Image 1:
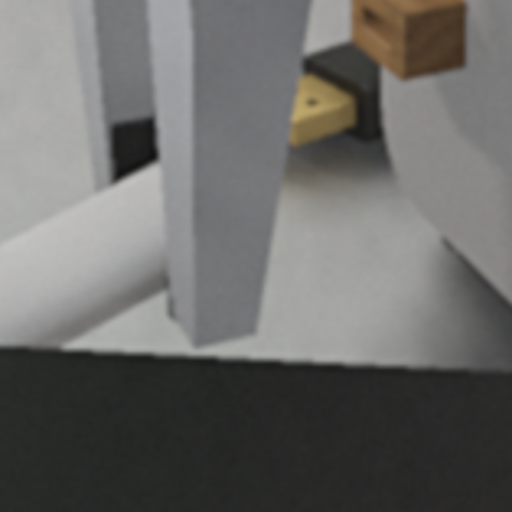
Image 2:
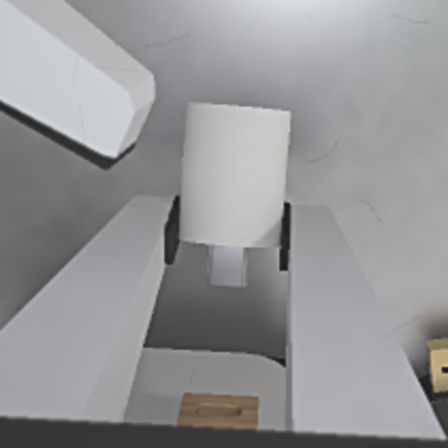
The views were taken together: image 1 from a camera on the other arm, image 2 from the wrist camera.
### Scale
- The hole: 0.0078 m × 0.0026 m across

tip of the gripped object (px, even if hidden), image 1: [249, 176]
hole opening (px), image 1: [376, 27]
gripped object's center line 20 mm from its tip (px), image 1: [90, 262]
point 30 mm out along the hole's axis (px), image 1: [123, 75]
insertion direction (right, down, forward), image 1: [0.91, -0.16, 0.39]
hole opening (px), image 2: [219, 410]
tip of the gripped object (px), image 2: [226, 285]
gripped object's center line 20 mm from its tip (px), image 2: [234, 175]
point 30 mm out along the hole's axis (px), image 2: [222, 257]
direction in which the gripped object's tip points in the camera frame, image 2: [-0.08, 0.99, 0.15]
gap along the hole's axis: 16.3 mm
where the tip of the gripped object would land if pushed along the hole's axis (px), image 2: [224, 358]
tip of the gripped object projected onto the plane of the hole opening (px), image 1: [377, 147]
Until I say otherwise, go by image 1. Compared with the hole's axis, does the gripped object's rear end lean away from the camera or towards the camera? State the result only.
away
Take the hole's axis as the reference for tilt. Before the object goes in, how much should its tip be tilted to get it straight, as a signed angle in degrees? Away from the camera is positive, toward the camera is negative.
+10°
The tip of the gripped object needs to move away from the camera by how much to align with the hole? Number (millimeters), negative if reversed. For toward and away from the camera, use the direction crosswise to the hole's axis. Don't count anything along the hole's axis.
-6.8
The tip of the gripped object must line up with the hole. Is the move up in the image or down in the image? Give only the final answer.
up
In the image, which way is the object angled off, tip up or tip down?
Tip up
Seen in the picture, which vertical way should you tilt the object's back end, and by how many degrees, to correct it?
Up, 16°
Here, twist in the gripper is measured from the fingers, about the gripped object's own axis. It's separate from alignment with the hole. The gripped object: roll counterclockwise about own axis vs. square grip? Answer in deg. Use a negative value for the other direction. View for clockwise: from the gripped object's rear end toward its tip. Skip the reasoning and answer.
0
